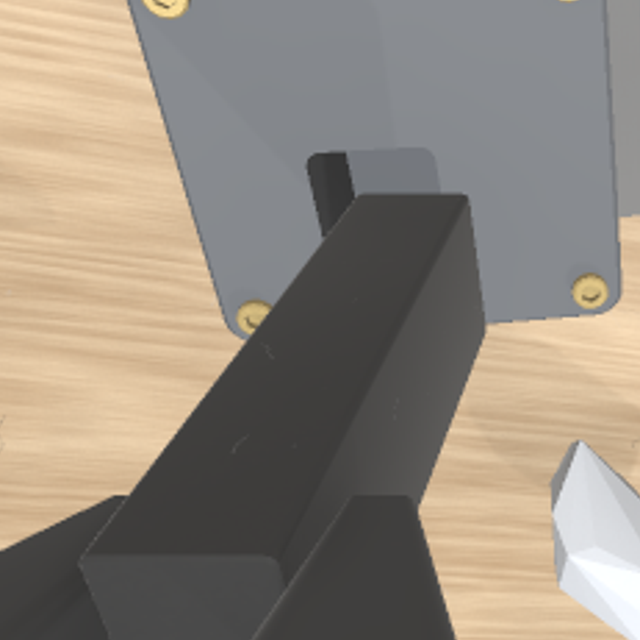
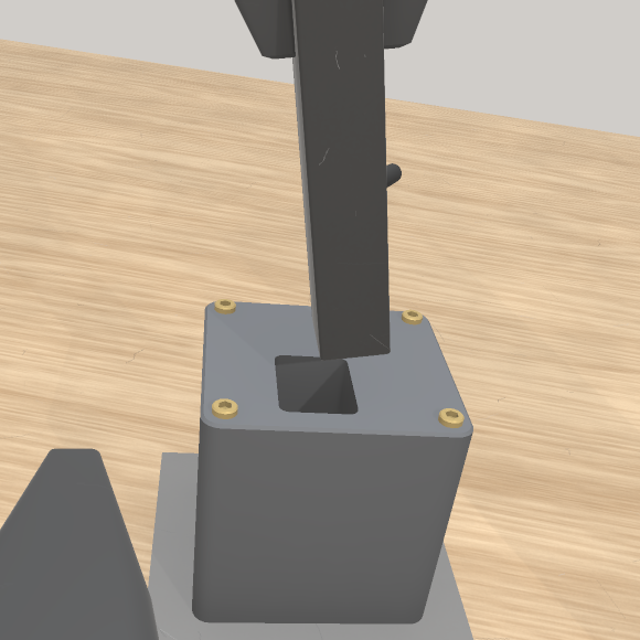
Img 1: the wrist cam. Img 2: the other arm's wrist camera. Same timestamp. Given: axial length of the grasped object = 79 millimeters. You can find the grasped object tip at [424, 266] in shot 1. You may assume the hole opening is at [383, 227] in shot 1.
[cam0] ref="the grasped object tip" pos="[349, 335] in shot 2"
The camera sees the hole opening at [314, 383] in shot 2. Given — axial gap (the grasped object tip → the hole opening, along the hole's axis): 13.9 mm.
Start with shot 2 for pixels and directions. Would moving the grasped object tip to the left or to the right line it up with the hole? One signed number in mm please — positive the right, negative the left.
-7

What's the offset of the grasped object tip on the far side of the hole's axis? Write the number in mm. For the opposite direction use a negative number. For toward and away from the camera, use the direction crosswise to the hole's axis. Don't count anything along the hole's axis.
1

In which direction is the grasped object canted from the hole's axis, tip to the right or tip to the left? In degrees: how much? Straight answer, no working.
10° right

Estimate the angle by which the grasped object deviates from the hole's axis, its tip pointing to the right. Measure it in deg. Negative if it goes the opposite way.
10

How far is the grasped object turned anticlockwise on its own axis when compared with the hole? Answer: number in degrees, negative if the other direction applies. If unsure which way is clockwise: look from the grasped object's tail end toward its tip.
0
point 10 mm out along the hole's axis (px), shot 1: [379, 257]
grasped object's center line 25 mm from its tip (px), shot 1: [378, 349]
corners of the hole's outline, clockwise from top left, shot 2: [274, 354], [346, 358], [359, 414], [279, 411]
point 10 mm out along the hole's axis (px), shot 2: [319, 348]
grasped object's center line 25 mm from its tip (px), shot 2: [344, 234]
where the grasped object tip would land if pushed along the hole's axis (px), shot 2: [341, 384]
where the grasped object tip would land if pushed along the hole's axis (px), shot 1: [428, 225]
